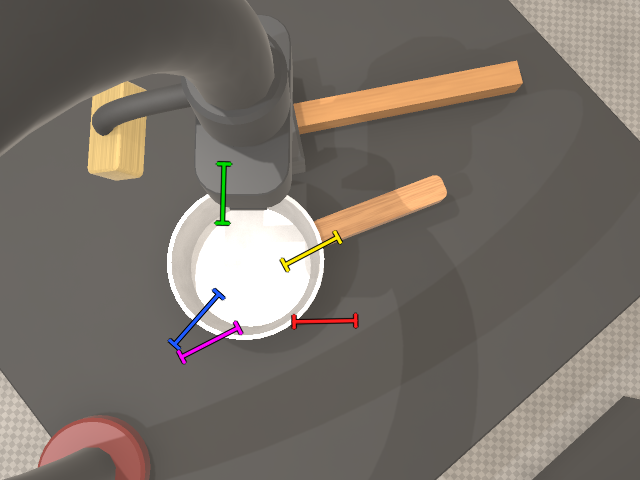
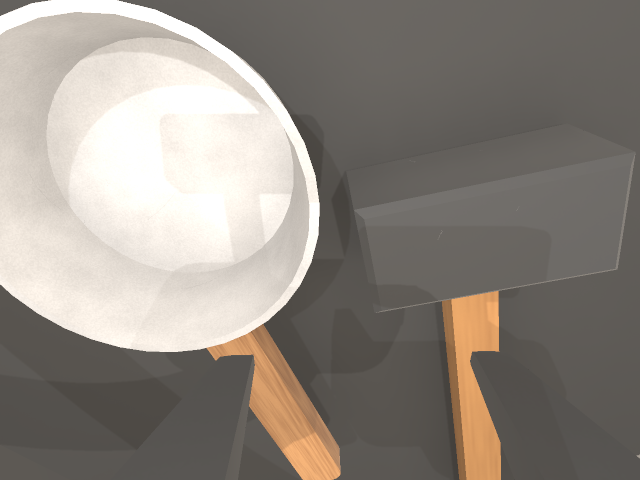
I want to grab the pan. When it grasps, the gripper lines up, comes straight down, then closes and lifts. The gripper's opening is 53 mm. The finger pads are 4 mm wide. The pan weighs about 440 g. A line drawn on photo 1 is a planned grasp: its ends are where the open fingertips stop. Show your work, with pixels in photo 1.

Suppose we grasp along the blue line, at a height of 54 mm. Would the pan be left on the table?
Open fingertips: (174, 344) and (218, 294)
Way in: clear.
Between the pads: nothing. They close 5 mm short of it.
Answer: Yes
